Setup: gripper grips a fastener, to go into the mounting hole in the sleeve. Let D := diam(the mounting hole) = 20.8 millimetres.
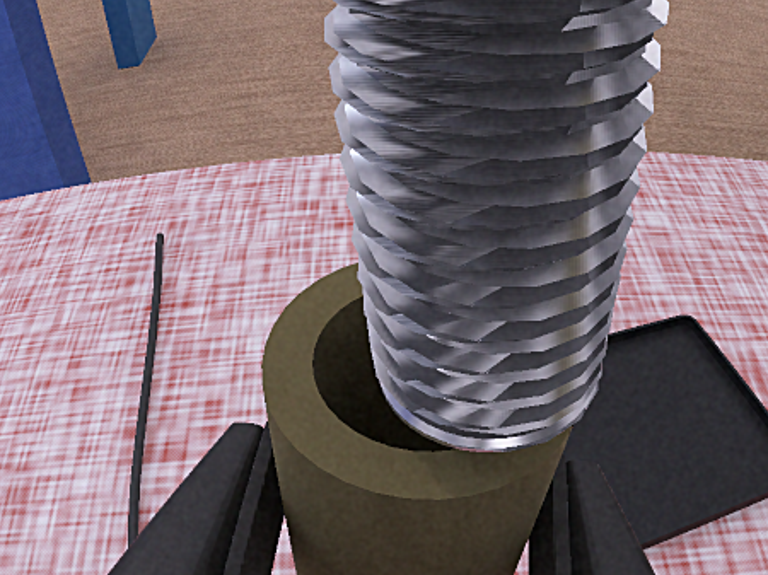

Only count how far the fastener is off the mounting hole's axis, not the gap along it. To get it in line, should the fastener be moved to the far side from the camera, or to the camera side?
To the far side from the camera, 3.0 mm.

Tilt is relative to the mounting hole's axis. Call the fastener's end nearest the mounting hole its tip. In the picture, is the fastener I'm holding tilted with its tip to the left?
No

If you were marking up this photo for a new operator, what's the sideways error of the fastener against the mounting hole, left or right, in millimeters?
Right, 5.9 mm

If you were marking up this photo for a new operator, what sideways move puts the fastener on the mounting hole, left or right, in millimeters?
Left, 5.9 mm
